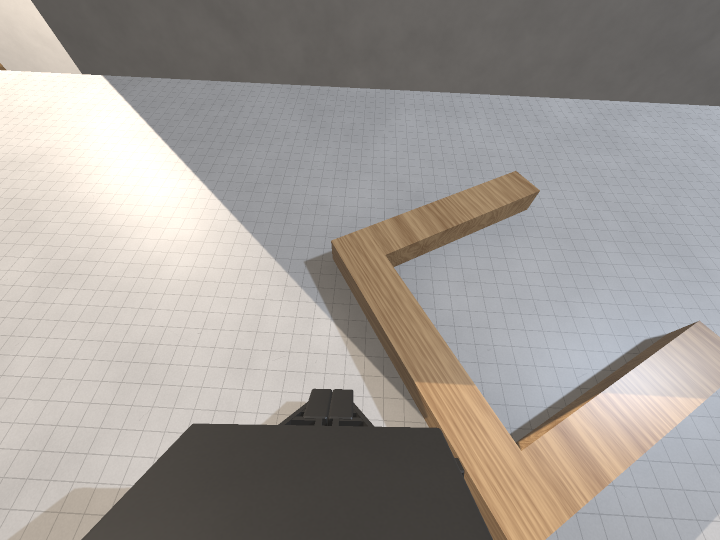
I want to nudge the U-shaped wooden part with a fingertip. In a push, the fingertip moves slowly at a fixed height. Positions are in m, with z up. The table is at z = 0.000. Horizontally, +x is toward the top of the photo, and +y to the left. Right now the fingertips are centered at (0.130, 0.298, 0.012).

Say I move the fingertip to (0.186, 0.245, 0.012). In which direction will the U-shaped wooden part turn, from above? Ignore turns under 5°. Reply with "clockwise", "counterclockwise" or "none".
clockwise
